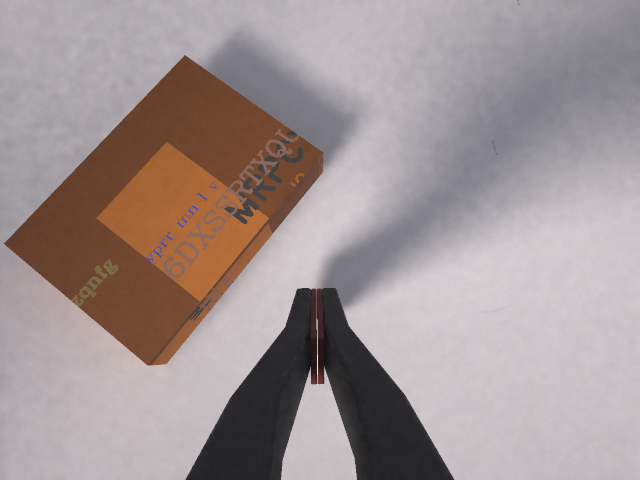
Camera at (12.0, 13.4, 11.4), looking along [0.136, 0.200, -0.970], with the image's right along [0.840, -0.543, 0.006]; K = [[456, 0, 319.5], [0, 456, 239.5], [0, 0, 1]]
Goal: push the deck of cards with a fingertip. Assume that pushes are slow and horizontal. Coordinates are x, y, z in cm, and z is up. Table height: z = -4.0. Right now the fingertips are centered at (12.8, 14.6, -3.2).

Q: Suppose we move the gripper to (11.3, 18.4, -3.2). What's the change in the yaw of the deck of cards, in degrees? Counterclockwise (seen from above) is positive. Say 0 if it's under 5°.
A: 0

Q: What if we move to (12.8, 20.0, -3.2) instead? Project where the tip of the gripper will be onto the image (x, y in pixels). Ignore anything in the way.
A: (232, 175)
